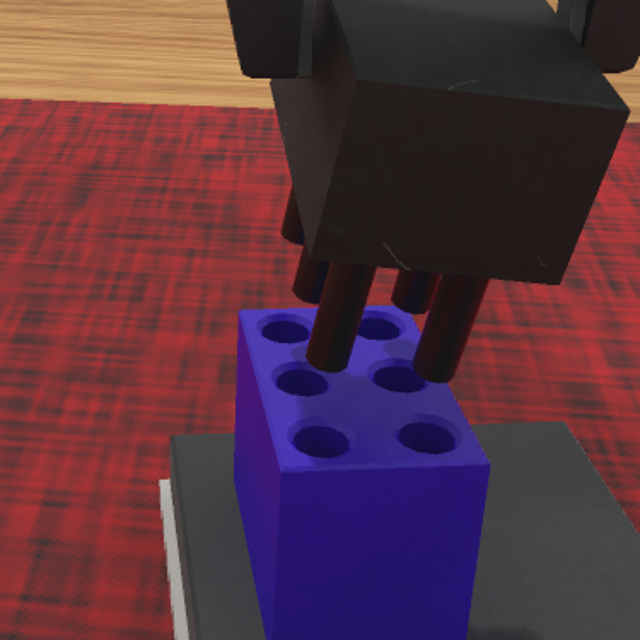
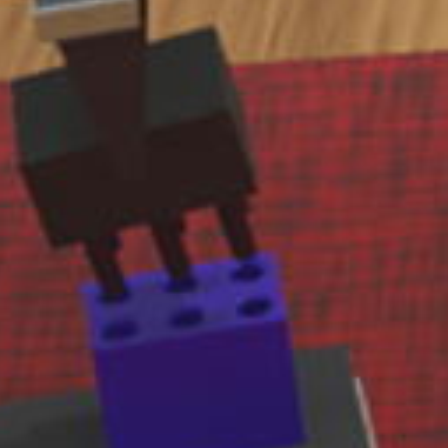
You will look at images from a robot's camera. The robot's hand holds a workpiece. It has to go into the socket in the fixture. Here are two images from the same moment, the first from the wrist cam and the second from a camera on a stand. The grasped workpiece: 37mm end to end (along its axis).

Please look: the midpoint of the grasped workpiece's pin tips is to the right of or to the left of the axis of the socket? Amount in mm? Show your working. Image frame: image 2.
Bottom at [177, 250], socket at [183, 299]
Gap along the axis ≈ 10.9 mm
Pushed straight in, it lands at [185, 300]
Its miss has a component of 1.9 px to the right
Scale that way ≈ 5.59 px/mm
Offset = 1.9 / 5.59 = 0.3 mm
=> right, 0.3 mm
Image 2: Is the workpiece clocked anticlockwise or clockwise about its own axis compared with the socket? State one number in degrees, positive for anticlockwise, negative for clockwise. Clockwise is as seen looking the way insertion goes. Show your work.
Across its bottom, its midline runs from [103, 270] to [250, 229]
Matched to the socket, that would run from [103, 272] to [250, 228]
So it's rolled about 2° clockwise
=> -2
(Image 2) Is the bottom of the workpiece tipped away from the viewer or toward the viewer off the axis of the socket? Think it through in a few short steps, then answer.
If it were straight, the workpiece would be seen about 59° from end-on
It's seen about 52° from end-on
Its top leans 59 - 52 = 7° toward the viewer, so its bottom points away from the viewer
=> away
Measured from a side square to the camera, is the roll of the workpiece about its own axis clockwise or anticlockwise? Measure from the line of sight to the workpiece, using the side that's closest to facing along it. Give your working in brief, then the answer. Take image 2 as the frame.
Across its bottom, its midline runs from [103, 270] to [250, 229]
Square to the camera, that would run from [104, 277] to [249, 223]
So it's rolled about 8° clockwise
=> clockwise
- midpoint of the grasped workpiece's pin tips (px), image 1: [361, 297]
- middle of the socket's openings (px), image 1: [351, 376]
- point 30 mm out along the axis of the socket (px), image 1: [368, 149]
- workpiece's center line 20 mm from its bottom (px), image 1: [403, 153]
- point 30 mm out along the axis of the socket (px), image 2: [160, 158]
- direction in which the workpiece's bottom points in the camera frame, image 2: [0.16, 0.75, 0.64]
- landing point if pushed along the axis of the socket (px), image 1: [355, 375]
